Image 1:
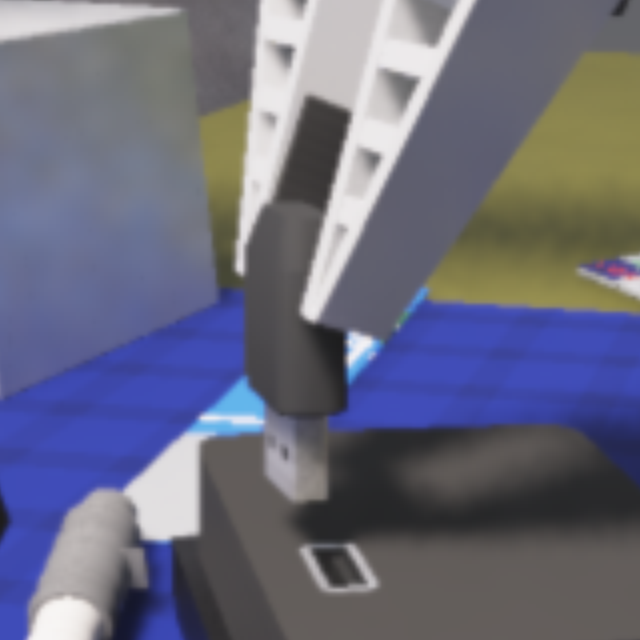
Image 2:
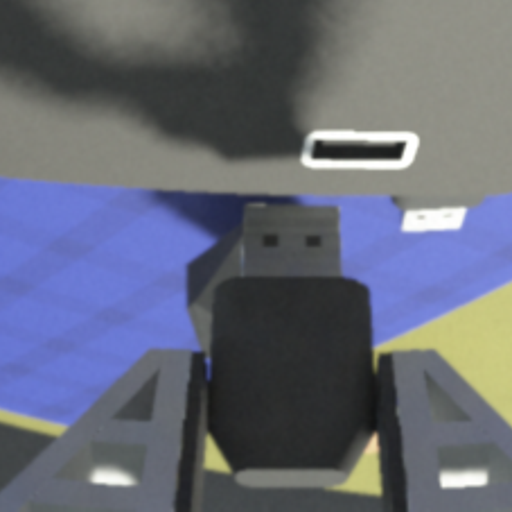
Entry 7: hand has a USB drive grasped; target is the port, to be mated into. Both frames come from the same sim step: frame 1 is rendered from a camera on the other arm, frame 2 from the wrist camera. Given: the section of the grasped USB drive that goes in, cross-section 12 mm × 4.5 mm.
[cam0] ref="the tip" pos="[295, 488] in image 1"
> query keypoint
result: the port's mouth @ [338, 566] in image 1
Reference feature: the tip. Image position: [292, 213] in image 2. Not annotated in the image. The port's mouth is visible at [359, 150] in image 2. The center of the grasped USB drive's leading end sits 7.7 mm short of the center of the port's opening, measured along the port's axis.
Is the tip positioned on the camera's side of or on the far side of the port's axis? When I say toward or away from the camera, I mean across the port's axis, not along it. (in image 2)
Far side
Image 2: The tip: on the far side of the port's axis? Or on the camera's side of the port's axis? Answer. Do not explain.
Far side
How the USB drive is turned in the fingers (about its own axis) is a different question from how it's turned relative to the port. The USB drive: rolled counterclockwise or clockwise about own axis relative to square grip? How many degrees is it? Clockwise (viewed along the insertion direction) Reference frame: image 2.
0°
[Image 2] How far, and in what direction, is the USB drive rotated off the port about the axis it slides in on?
6 degrees counterclockwise
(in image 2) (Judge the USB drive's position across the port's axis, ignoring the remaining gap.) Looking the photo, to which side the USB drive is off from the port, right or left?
Left
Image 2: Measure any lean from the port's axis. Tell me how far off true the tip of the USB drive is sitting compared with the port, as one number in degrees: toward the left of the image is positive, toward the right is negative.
-3°
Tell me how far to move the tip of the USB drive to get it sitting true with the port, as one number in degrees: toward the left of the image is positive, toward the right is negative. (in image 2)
3°
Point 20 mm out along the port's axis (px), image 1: [343, 419]
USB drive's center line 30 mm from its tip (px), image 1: [295, 258]
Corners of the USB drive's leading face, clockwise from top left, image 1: [264, 475], [297, 472], [327, 500], [293, 504]
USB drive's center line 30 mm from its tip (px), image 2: [291, 429]
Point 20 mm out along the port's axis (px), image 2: [375, 280]
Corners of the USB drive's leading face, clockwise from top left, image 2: [244, 203], [340, 203], [338, 223], [245, 222]
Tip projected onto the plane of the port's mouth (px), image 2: [289, 165]
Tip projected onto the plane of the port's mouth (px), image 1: [294, 542]
